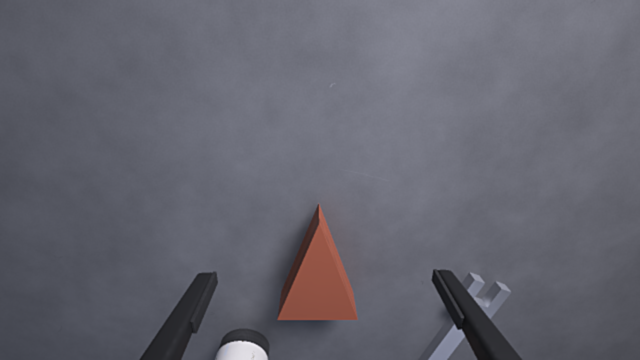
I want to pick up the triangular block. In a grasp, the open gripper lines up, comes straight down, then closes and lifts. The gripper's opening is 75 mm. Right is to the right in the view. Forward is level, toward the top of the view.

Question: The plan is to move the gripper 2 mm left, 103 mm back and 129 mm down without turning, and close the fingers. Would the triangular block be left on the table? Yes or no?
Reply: No

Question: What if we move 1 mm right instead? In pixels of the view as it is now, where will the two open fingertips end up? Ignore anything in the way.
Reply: (219, 276) and (433, 274)

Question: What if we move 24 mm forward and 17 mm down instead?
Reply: (222, 192) and (424, 190)
